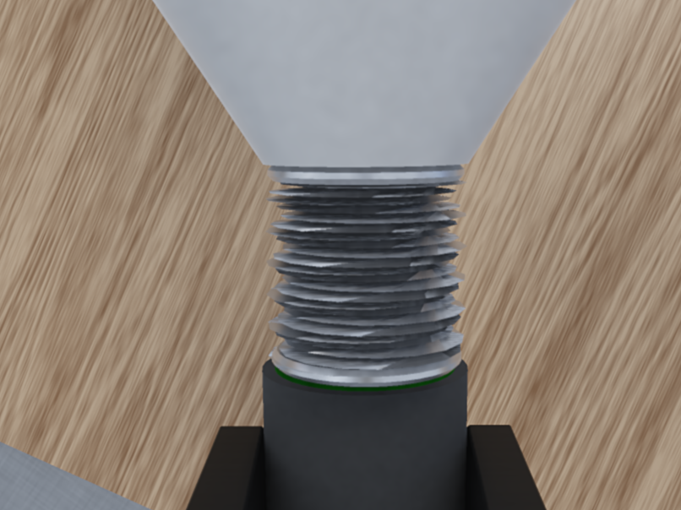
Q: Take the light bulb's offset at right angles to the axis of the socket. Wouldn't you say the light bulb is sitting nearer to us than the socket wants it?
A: Yes
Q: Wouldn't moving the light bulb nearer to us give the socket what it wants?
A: No
